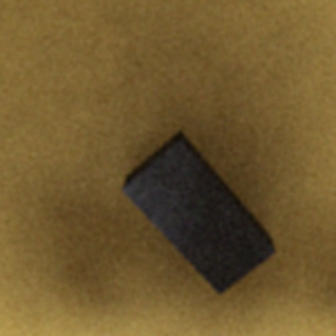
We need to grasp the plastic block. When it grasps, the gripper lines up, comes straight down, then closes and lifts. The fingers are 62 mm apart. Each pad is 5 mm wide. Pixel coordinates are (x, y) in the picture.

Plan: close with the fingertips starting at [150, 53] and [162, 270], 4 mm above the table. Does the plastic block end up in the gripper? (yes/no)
no
